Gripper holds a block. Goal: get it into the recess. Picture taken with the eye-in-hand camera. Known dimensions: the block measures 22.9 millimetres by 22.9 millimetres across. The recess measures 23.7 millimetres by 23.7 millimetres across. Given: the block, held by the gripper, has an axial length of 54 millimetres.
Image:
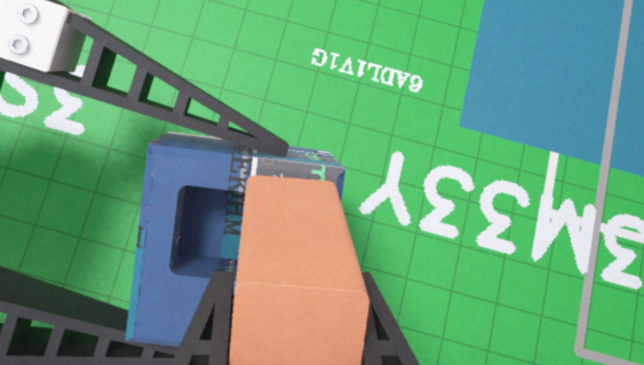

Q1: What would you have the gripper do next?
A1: Swing the block's tail end 11 degrees toward the top of the picture, pivoting on its tip. Roll it 2 degrees clockwise, as seen from its tail end. Shift the block 17.8 mm left and 4.2 mm toward the bottom of the picture. Then push it straight in.
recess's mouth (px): [219, 234]
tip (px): [288, 220]
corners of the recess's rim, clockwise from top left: [178, 184], [270, 195], [258, 284], [168, 273]
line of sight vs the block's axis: 23 degrees
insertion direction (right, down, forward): [-0.03, -0.06, 1.00]
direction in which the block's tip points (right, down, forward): [0.00, -0.24, 0.97]
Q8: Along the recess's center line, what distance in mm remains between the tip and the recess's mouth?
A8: Hard to tell from nearly end-on: probably 0 to 9 mm. A look from the side would settle it.
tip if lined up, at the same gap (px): [218, 236]
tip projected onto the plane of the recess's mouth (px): [287, 218]
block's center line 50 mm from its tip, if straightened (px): [304, 283]
